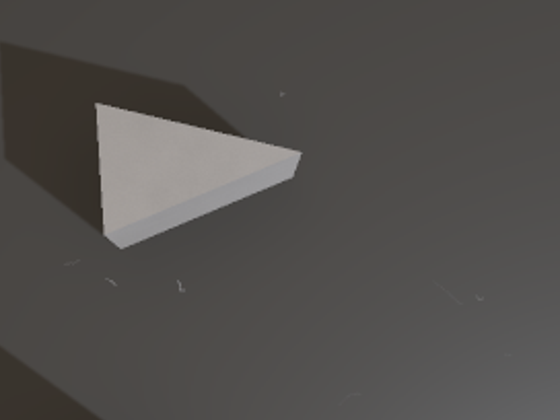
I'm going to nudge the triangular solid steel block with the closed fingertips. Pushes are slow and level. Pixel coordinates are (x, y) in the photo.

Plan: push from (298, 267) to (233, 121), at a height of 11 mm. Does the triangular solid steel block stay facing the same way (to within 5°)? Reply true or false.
false
